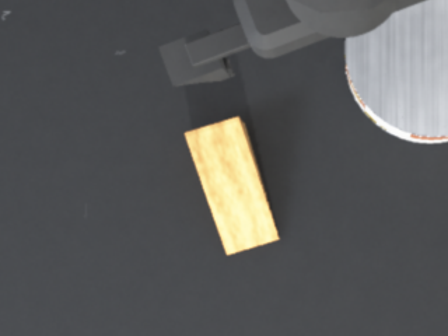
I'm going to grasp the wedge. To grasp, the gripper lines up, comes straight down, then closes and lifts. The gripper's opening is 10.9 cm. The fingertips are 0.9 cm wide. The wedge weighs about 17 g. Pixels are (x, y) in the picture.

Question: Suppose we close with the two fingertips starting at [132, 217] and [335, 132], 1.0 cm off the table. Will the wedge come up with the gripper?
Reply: Yes.
